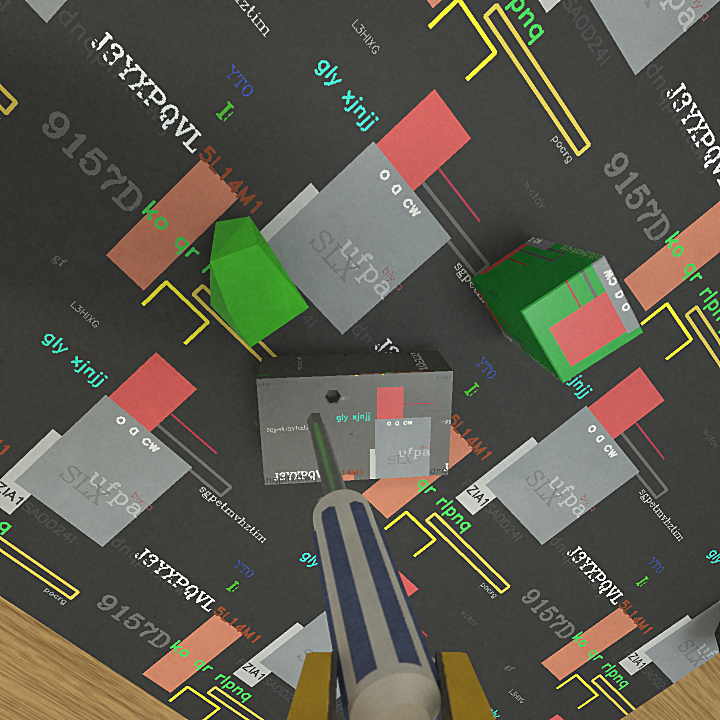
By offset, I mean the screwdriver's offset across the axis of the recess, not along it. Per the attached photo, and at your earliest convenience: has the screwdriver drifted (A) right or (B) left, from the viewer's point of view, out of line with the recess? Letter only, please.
B
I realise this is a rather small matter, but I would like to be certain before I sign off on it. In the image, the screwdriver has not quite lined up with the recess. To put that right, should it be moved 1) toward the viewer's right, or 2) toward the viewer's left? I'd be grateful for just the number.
1
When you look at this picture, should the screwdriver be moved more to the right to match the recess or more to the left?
right
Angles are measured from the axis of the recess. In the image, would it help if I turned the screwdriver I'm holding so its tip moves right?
Yes
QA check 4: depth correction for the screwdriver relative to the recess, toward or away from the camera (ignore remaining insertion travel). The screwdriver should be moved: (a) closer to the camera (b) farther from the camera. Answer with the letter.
b
